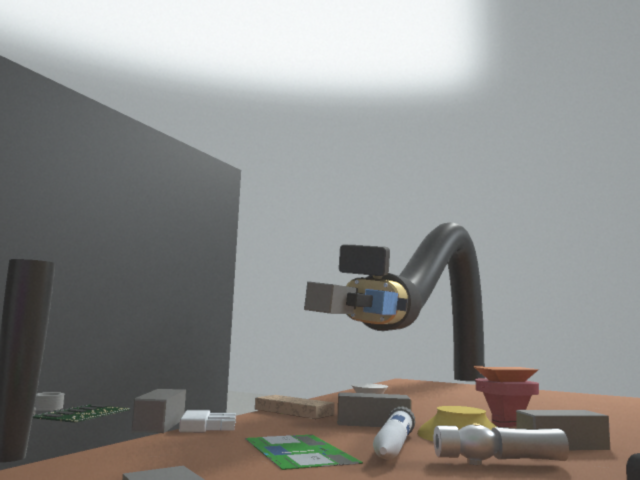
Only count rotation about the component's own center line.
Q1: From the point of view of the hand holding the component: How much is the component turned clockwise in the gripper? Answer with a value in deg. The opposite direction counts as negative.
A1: 0
